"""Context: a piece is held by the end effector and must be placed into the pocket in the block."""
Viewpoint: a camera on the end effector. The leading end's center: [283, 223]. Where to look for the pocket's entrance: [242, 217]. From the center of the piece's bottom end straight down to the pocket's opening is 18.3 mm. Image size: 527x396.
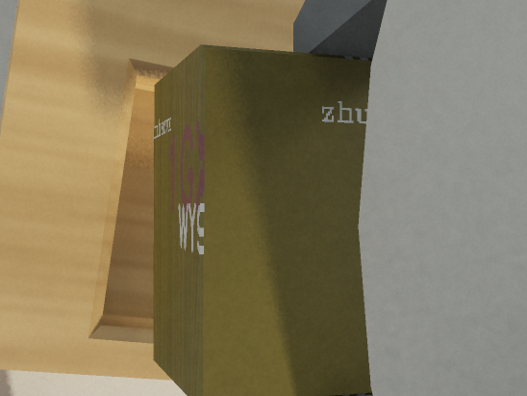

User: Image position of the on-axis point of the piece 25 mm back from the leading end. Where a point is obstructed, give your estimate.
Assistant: [347, 226]
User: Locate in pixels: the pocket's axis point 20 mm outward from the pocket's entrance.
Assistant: [283, 221]
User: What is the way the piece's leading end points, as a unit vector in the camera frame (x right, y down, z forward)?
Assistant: [-0.35, -0.02, 0.94]
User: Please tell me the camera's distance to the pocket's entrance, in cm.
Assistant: 14.0 cm
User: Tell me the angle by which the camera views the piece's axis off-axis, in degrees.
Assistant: 18 degrees
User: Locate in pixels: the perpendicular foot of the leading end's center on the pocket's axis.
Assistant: [279, 220]
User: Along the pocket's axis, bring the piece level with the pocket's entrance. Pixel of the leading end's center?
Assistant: [246, 219]
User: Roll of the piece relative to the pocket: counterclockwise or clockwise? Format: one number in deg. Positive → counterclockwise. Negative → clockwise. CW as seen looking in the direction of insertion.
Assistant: +8
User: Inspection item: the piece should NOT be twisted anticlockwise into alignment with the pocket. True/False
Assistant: True
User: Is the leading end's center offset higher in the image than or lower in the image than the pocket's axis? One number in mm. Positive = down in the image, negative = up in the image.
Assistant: +0.3
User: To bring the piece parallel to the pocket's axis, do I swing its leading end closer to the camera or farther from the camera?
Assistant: closer
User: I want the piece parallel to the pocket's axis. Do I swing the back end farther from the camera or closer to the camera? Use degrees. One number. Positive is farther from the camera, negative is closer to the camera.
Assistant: +2
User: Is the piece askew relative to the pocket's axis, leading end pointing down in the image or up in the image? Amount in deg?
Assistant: down, 1 degree
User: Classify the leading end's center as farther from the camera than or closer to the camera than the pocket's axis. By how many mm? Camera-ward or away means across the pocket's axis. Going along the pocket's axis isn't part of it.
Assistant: farther, 0.7 mm
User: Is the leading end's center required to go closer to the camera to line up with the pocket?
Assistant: yes
